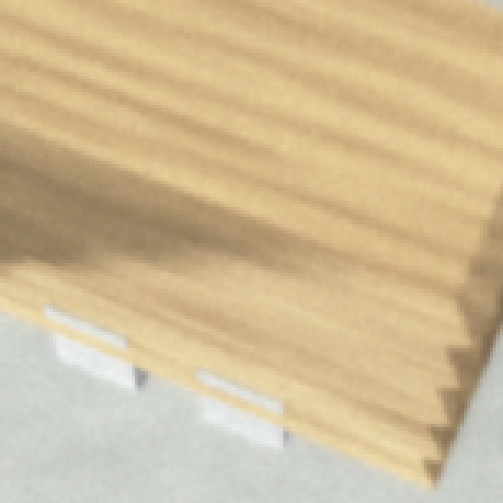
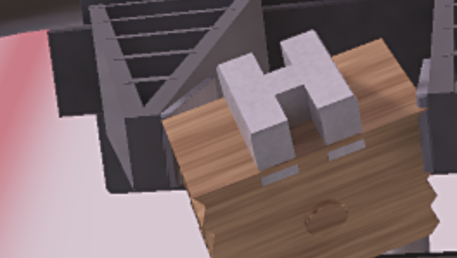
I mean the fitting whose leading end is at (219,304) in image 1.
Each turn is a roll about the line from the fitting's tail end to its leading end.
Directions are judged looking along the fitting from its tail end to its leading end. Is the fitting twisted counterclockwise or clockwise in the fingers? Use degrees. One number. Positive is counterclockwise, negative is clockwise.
-24
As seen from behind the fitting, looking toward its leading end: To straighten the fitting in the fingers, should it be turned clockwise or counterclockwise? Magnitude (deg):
24° counterclockwise
